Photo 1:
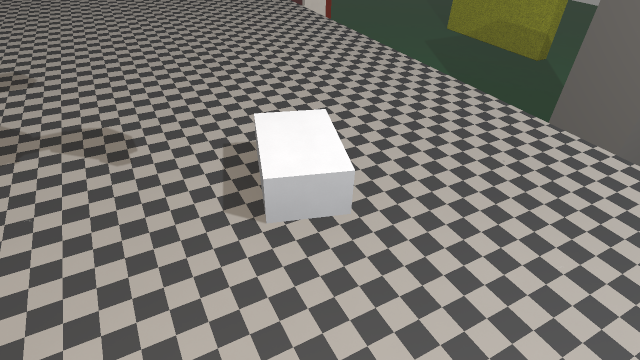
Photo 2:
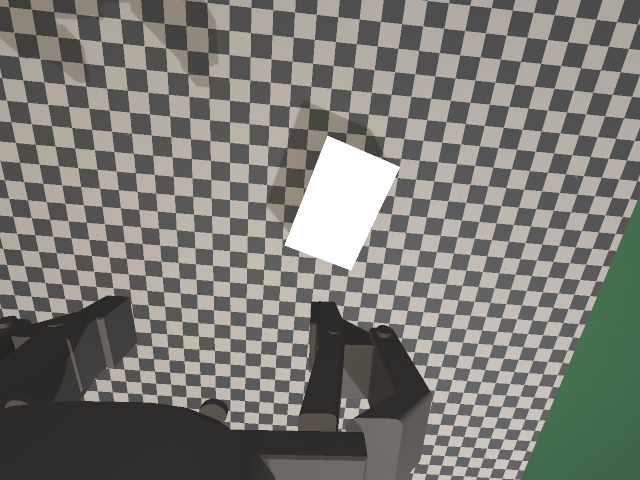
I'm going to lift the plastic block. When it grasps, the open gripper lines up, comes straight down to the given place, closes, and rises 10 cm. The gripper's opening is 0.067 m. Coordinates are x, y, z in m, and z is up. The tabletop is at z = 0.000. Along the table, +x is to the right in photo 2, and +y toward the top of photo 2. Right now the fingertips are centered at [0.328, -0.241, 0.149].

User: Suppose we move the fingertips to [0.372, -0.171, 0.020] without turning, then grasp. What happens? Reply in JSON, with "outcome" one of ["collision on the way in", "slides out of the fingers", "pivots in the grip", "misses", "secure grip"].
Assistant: {"outcome": "slides out of the fingers"}
